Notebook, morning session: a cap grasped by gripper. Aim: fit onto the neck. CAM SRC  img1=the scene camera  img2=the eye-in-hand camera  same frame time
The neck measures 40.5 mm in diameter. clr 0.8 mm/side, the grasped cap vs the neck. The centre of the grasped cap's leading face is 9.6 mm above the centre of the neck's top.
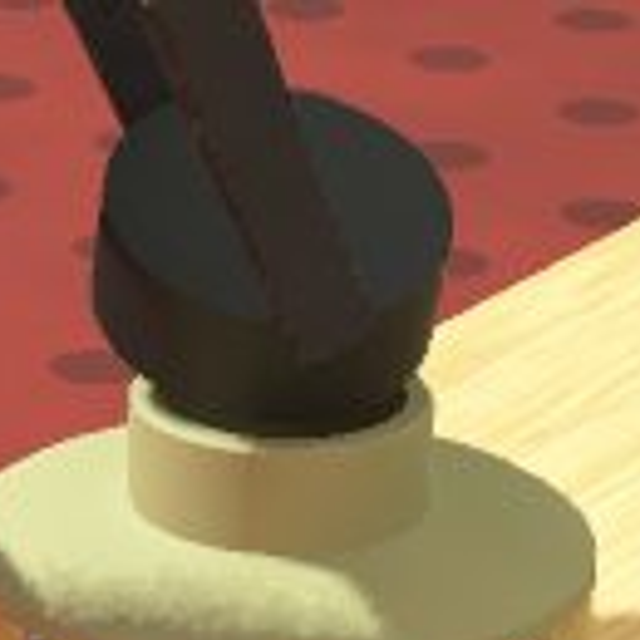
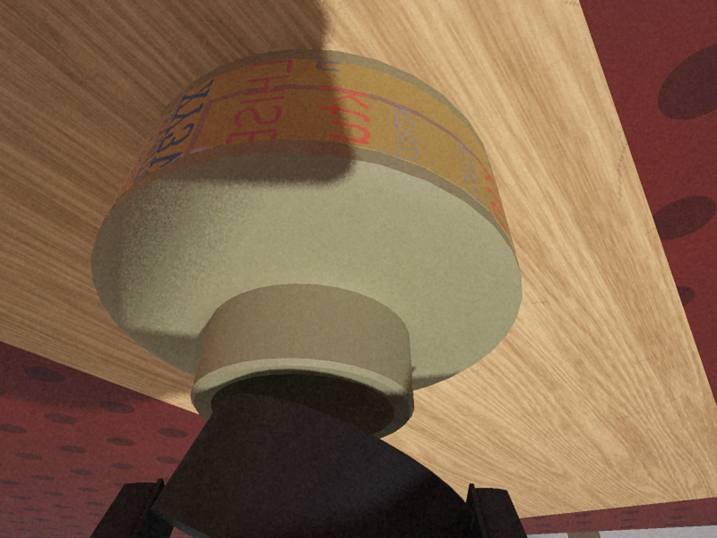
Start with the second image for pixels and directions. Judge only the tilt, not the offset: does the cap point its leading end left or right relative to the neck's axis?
right
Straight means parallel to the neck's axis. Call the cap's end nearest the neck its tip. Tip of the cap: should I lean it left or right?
Left.
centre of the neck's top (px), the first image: (282, 391)
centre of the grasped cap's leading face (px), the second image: (338, 469)
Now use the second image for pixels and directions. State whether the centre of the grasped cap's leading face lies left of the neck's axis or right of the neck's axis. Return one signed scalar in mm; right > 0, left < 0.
6.7
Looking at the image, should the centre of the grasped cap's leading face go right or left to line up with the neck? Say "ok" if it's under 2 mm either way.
left
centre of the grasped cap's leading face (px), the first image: (262, 304)
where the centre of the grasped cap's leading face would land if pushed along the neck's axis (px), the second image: (340, 413)
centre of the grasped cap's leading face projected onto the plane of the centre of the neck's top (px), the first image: (260, 374)
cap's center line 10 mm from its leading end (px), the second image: (312, 532)
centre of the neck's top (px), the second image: (303, 414)
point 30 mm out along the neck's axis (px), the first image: (289, 171)
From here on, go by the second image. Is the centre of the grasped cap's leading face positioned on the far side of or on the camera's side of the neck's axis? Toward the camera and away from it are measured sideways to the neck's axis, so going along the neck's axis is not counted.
camera's side
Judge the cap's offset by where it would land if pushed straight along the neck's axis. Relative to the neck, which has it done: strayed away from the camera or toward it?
toward
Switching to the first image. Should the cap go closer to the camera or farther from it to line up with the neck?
Closer
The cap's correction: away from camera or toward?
Toward the camera.
